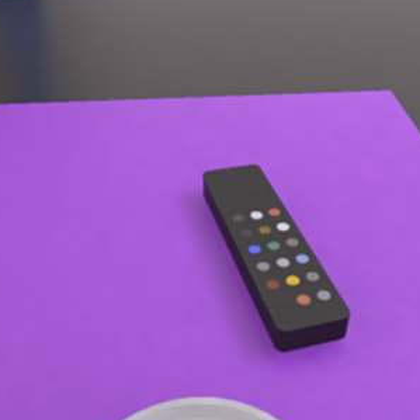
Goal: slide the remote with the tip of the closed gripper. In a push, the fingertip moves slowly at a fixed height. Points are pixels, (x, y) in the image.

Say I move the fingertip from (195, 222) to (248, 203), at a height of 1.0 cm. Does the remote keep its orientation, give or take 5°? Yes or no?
No
